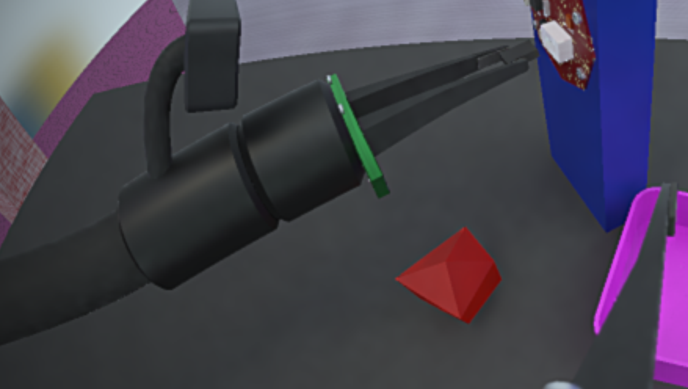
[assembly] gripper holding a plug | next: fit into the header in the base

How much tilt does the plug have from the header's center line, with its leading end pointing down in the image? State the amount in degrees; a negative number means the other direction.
-4.7
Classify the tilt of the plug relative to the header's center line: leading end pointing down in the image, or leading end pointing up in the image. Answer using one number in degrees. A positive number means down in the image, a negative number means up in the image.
-4.7
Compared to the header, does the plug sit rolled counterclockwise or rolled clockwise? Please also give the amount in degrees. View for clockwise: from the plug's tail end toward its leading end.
Hard to tell from this view: probably between 3.0° clockwise and 28.0° counterclockwise. I'd look again from closer, or from another side.
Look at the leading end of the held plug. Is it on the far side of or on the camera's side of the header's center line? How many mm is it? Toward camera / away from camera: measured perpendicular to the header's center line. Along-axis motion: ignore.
Hard to tell from this view: probably between 3 mm to the camera's side and 9 mm to the far side. A closer look or another angle would help.
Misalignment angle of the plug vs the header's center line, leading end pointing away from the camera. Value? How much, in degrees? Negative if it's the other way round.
-4.9
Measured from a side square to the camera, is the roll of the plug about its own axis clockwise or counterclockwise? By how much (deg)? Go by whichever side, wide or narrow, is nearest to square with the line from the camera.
Unclear from this view: probably between 48.0° clockwise and 16.0° clockwise. A closer look or another angle would help.
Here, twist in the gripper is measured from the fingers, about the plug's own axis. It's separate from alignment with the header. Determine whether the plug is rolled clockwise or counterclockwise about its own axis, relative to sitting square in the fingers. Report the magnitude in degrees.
Unclear from this view: somewhere between 20.0° clockwise and 11.0° counterclockwise. I'd look again from closer, or from another side.
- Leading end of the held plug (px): (534, 47)
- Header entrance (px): (549, 43)
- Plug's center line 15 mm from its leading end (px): (509, 59)
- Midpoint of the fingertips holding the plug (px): (518, 57)
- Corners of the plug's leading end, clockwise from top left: (529, 39), (537, 48), (540, 56), (531, 46)
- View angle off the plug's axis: 79.0°
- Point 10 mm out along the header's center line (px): (533, 50)
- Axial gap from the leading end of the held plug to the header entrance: 8 mm
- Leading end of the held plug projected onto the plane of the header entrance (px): (547, 43)
